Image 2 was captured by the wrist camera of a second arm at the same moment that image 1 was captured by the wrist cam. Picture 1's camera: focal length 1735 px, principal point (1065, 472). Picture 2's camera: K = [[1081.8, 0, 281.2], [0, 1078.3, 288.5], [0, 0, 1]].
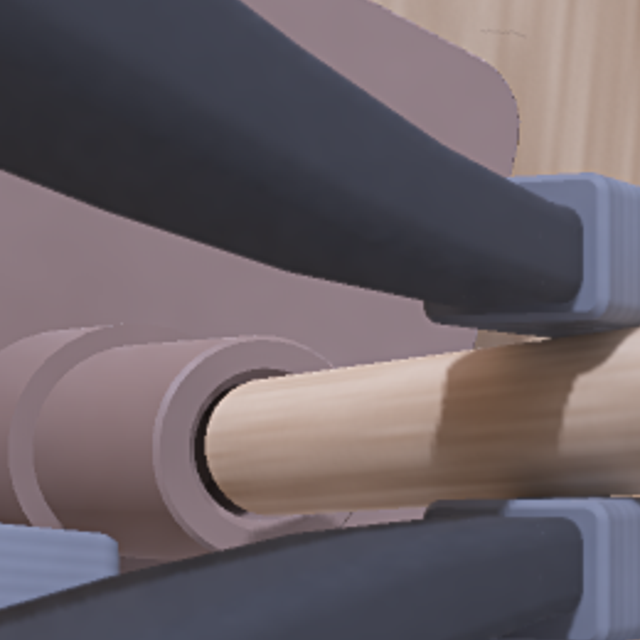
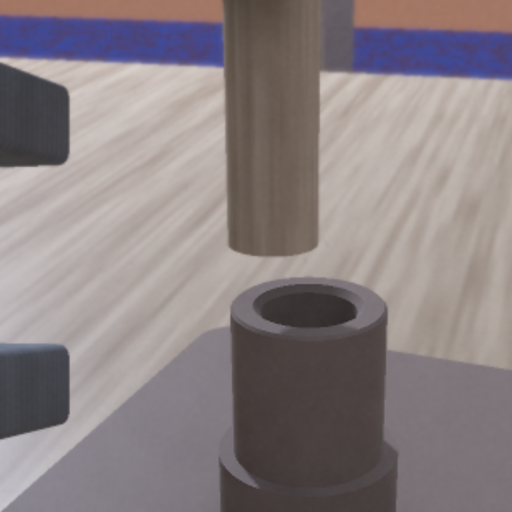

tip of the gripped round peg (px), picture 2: (273, 243)
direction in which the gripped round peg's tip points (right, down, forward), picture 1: [-0.82, 0.05, 0.57]
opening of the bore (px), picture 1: (269, 450)

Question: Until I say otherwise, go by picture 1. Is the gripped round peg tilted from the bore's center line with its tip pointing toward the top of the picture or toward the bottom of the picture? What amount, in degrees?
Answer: 3° down

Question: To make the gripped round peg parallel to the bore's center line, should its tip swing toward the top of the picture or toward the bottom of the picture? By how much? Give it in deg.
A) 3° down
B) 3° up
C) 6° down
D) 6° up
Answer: B
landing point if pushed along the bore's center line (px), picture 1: (219, 448)
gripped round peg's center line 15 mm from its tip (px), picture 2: (272, 122)

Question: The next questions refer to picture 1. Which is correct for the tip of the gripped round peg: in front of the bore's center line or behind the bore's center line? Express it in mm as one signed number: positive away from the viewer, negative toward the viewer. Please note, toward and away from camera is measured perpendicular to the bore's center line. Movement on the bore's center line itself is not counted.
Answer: -4.4

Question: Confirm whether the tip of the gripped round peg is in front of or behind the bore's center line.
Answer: in front
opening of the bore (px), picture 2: (308, 304)
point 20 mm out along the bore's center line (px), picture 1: (411, 448)
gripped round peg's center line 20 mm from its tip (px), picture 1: (422, 432)
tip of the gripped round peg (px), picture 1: (272, 447)
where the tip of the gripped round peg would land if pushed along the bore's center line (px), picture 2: (273, 302)
